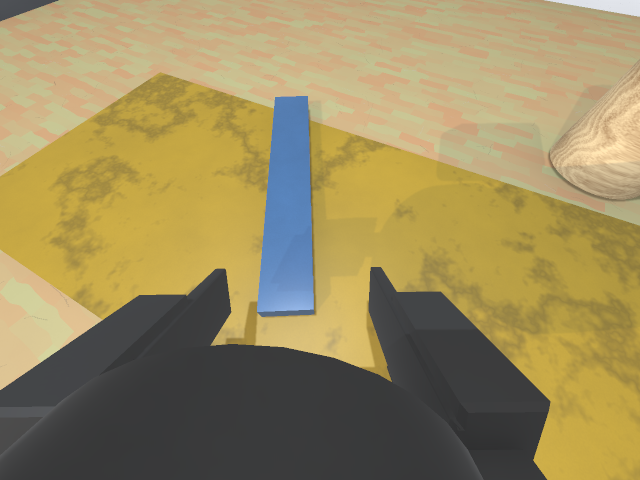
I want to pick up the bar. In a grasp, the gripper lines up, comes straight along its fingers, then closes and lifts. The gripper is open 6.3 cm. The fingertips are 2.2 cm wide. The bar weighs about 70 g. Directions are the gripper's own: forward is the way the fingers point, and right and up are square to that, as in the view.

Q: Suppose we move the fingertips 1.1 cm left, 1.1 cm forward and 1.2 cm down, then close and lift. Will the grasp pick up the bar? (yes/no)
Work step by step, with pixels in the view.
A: Open fingertips: [217, 302] and [341, 301]
Their height above the table: 2.4 cm
Way in: clear.
Between the pads: nothing. They close 0.7 cm short of it.
Answer: no
